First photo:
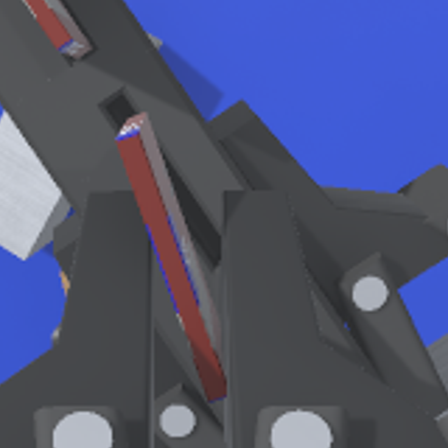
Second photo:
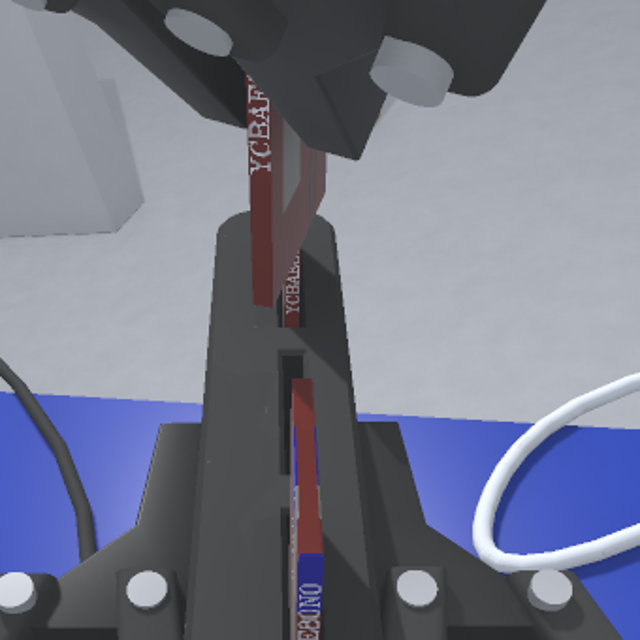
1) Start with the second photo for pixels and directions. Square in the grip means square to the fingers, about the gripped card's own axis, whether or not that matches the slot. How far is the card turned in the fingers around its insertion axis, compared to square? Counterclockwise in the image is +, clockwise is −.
19°

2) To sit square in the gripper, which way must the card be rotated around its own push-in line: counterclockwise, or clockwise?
It must be rotated clockwise, by 19 degrees.

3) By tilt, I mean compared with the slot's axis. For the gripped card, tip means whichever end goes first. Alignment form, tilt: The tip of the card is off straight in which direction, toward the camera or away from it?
The tip is off straight by 3° away from the camera.

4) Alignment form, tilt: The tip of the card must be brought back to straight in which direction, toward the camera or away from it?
The tip must be brought back 3° toward the camera.

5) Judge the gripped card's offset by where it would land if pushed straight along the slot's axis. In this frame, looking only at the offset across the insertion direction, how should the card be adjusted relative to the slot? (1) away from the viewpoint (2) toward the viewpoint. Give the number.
1

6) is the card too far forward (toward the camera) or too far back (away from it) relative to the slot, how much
too far forward, 3.0 mm

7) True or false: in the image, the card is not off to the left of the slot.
False

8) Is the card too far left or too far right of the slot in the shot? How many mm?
Left, 0.6 mm

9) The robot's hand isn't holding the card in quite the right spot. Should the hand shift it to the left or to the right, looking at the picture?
It should shift it to the right.

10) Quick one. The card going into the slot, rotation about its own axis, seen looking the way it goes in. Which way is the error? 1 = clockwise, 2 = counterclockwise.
1

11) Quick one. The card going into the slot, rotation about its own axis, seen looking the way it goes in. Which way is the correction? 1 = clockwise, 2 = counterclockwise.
2
